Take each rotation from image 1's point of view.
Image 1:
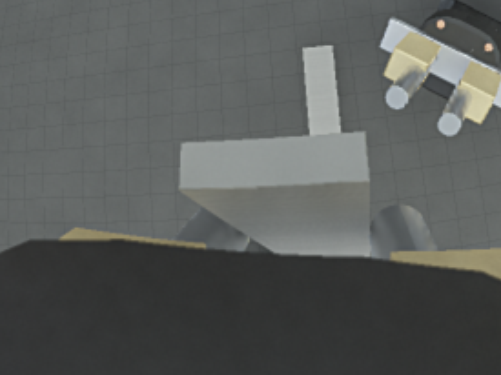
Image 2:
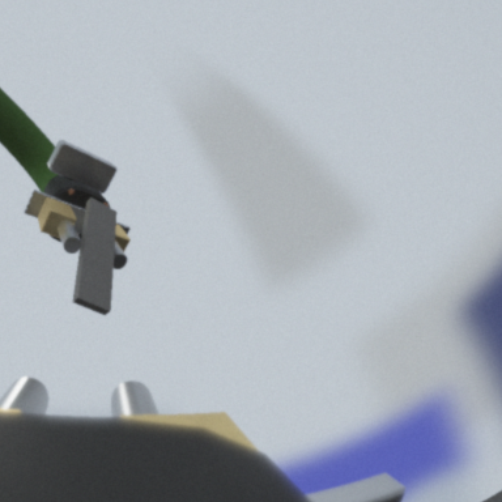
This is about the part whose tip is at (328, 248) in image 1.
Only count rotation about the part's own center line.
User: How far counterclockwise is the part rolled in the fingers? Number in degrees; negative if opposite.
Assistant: +4.6

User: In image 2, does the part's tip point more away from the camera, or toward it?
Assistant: toward
